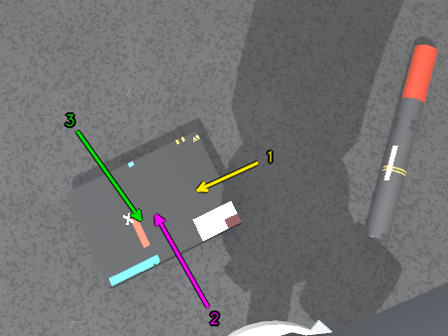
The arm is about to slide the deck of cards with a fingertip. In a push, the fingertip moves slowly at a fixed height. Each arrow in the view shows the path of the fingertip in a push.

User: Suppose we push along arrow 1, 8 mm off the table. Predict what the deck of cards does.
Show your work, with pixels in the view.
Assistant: The push goes from (257, 163) to (198, 190).
In the view, it goes mostly left.
The center of mass is at (154, 209).
The push's line passes through the center of mass.
Pushing left, through the center of mass, slides it with almost no turn.
Answer: It slides along with almost no turn.
